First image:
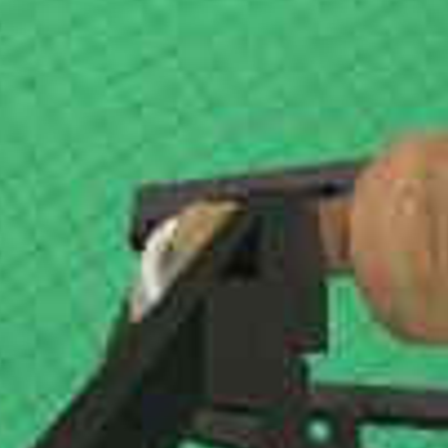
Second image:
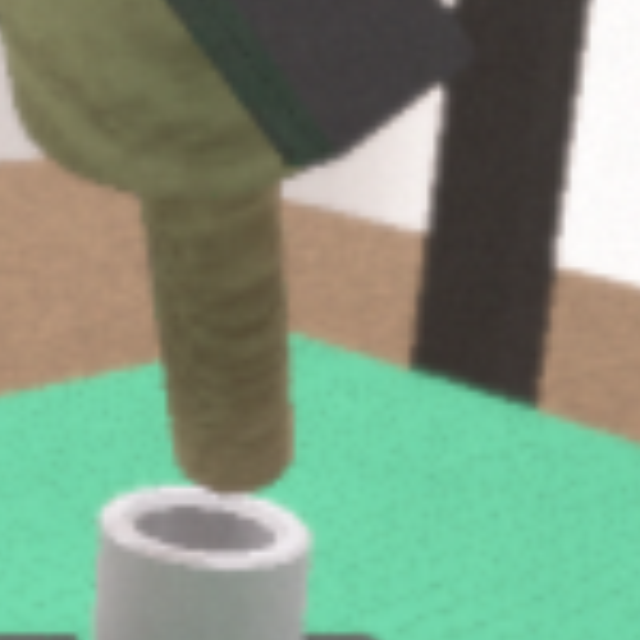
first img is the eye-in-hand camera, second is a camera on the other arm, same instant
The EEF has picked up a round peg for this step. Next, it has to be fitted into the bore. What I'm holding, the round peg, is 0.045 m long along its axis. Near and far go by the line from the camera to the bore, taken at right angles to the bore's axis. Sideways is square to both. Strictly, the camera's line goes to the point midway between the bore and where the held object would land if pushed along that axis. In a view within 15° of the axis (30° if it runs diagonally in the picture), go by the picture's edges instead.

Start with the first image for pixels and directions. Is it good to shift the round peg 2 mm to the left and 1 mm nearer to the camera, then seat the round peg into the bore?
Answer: No. That move goes the wrong way. Tilt the round peg's tail end 36° to the left, pivoting on its tip. Move the round peg 2 mm to the right and 1 mm nearer to the camera. Then slide it straight in.
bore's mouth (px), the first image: (199, 267)
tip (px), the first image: (198, 238)
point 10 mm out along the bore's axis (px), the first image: (215, 238)
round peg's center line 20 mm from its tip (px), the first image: (324, 237)
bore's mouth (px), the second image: (205, 521)
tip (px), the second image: (233, 446)
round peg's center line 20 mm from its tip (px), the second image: (213, 230)
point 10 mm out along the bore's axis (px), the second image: (215, 372)
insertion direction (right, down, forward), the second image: [-0.04, 0.99, 0.16]
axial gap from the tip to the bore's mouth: 5 mm
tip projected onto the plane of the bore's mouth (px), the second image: (228, 516)
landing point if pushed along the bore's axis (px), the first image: (191, 252)
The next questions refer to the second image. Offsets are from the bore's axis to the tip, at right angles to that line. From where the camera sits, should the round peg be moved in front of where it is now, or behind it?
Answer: in front
